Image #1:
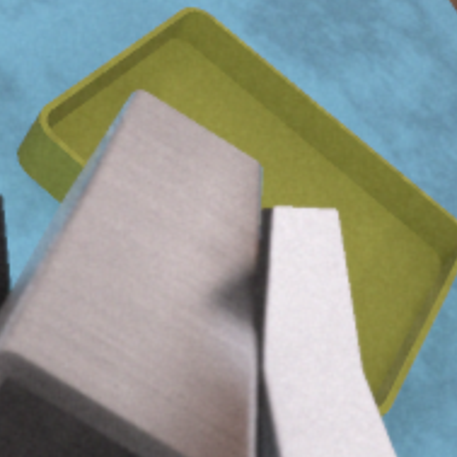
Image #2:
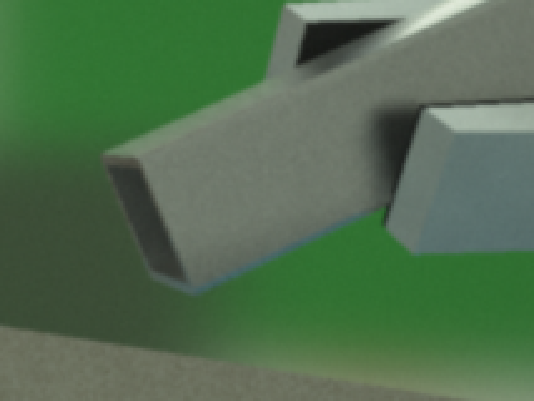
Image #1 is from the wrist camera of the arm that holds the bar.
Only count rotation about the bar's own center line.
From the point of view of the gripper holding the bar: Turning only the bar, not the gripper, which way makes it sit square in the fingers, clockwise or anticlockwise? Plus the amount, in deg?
anticlockwise, 30°
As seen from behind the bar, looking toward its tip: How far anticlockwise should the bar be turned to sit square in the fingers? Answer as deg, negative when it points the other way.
+30
